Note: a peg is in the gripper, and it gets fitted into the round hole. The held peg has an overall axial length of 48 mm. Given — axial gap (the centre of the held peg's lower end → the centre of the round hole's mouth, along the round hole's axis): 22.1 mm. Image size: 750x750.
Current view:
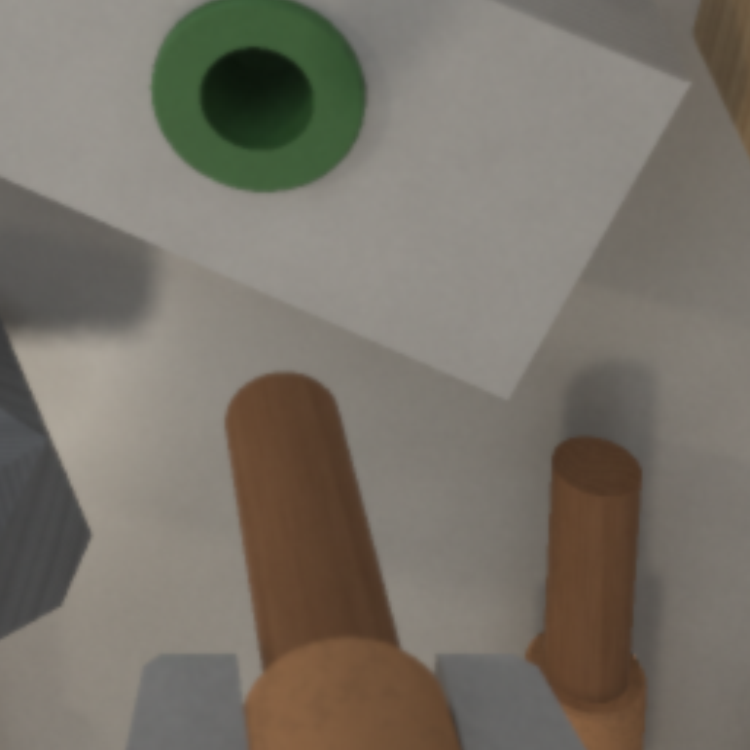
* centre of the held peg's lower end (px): (282, 421)
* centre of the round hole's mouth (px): (256, 99)
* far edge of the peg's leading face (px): (277, 469)
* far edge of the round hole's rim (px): (251, 150)
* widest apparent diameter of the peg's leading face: 115 px
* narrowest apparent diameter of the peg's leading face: 97 px
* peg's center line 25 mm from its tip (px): (340, 704)
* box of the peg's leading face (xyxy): [224, 371, 339, 469]
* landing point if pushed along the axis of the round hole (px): (294, 255)
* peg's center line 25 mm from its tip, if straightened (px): (262, 698)
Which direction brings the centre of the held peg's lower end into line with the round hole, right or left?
left
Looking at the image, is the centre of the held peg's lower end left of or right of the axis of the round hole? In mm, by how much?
right, 4.6 mm
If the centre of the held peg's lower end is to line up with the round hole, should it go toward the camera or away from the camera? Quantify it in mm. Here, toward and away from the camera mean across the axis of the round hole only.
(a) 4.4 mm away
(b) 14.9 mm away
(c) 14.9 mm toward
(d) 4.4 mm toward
c
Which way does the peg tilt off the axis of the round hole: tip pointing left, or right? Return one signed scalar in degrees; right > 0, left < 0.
-10.8
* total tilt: 10.8°
